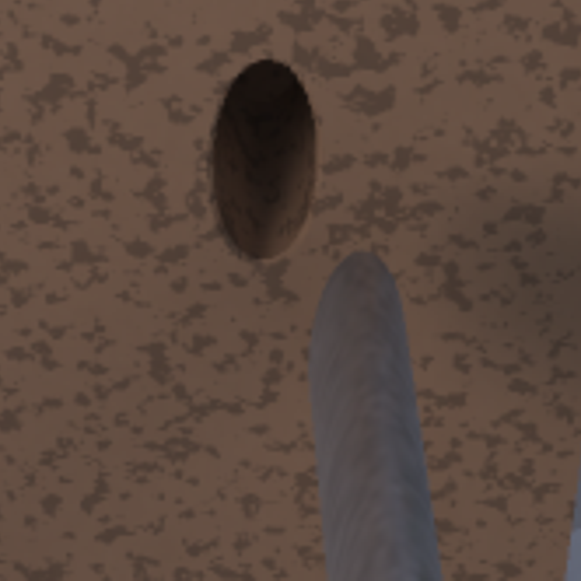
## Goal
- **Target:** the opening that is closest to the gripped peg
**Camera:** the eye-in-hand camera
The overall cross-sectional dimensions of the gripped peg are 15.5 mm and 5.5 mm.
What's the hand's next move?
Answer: Tilt the gripped peg's tail end 3 deg left and 9 deg away from the camera, pivoting on its tip. Move the gripped peg 5.0 mm left and 6.4 mm toward the camera. Then push it straight in.

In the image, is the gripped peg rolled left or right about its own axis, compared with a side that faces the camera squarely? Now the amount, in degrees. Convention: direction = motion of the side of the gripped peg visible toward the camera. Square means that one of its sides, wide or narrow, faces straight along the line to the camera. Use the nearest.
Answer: Right, 7 deg
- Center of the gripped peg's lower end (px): (357, 359)
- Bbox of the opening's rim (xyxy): [212, 66, 317, 261]
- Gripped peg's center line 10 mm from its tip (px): (372, 487)
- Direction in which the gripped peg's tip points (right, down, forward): [-0.04, -0.41, 0.91]
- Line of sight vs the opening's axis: 46 deg

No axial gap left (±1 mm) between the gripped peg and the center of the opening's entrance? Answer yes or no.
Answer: No
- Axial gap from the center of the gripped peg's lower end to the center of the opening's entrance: 8.6 mm
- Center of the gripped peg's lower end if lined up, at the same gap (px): (265, 281)
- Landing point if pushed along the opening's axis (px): (352, 243)
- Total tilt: 10 deg
